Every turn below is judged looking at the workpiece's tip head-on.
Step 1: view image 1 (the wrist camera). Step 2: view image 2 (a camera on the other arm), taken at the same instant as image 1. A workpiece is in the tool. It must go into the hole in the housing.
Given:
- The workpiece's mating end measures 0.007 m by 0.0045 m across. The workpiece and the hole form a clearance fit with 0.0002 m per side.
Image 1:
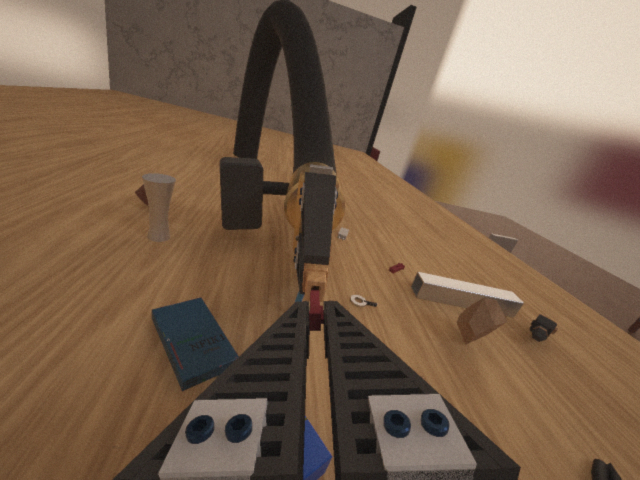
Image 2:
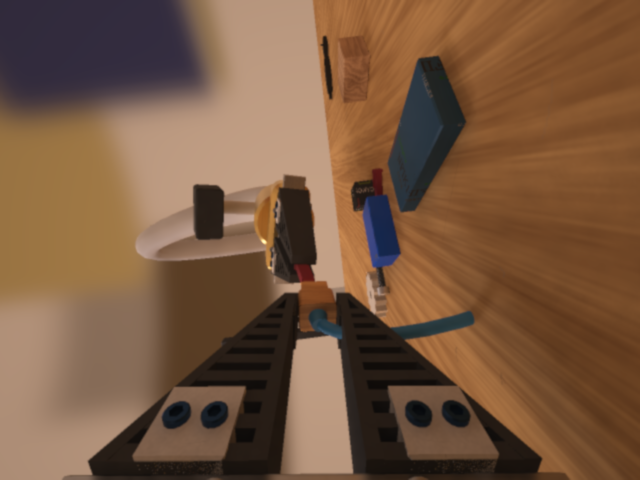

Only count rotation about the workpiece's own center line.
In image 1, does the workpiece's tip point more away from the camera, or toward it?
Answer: Away
